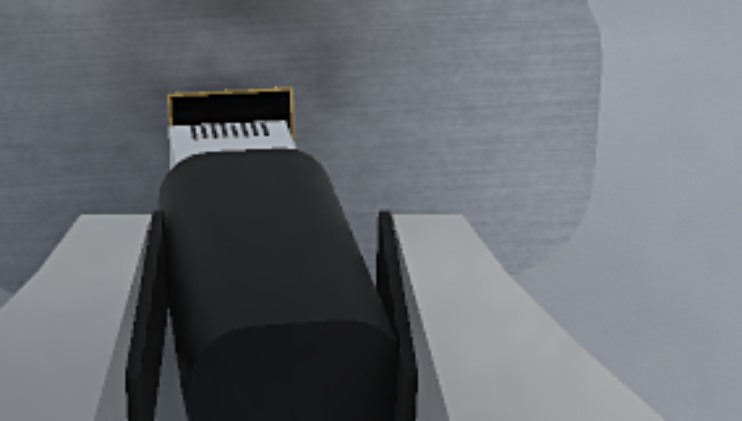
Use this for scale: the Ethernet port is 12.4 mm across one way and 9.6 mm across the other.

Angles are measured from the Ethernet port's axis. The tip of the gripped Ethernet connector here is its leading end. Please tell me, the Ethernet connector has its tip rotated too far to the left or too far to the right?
Too far to the left.

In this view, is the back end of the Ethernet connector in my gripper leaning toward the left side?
No

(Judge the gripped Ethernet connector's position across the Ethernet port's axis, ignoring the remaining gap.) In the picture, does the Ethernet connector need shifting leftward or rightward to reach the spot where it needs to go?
It needs shifting rightward.
